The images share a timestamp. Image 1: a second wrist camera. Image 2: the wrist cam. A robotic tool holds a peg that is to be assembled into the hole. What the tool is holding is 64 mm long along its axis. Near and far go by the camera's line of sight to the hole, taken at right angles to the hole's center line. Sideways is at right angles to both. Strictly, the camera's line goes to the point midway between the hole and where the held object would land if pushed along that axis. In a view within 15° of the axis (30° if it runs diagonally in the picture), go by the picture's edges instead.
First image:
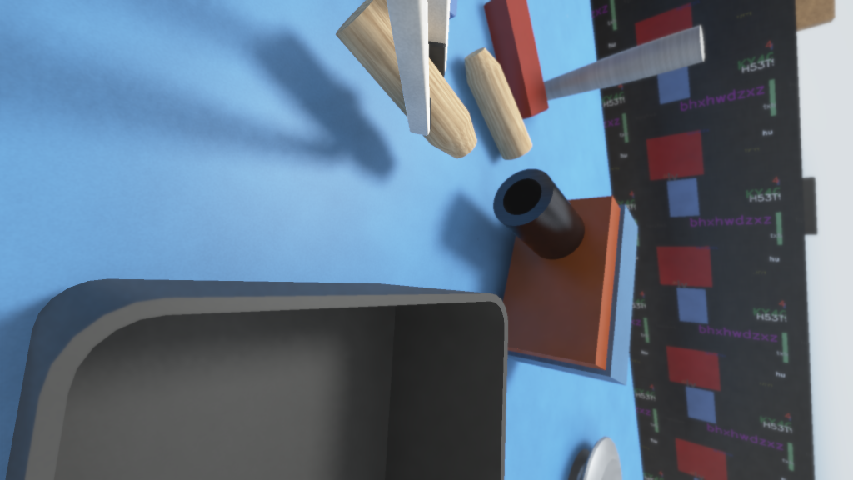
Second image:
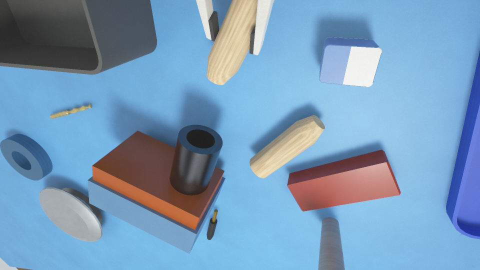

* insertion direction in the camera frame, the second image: [-0.29, 0.78, 0.56]
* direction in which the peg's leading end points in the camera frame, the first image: [0.60, 0.57, 0.56]
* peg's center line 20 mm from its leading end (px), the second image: (229, 51)
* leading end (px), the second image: (215, 79)
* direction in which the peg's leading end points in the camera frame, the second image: [-0.44, 0.73, 0.52]
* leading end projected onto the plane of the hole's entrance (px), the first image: (515, 200)
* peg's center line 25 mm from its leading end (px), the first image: (429, 102)
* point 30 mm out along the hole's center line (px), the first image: (491, 163)
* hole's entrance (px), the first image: (521, 196)
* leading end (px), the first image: (464, 147)
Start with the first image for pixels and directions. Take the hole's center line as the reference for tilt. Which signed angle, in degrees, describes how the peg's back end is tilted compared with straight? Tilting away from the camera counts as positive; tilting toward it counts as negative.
+9°
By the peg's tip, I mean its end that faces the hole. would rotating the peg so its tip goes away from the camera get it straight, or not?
yes
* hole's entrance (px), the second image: (200, 138)
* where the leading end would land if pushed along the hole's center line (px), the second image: (200, 135)
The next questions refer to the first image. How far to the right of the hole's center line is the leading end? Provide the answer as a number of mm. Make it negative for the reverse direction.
-3.5
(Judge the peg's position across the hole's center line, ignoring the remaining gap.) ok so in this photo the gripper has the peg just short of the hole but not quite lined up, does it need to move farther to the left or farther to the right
farther to the right
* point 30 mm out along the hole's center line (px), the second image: (210, 104)
